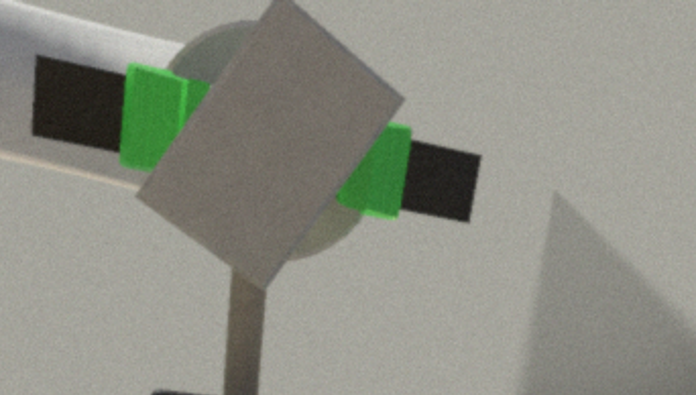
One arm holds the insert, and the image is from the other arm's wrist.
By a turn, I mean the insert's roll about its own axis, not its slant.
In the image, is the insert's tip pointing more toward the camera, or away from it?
toward
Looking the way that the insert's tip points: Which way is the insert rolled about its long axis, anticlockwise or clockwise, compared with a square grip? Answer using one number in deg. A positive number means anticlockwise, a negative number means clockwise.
27.7
